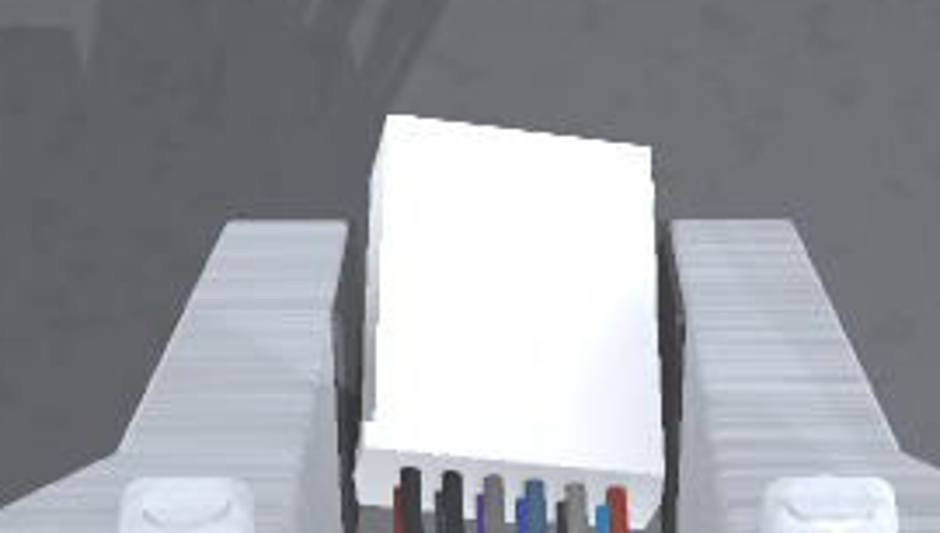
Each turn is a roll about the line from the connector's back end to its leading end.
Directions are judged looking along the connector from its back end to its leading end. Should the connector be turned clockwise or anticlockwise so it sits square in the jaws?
Anticlockwise
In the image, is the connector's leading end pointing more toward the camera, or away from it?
Away
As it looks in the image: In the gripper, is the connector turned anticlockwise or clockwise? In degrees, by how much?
Clockwise, 12 degrees
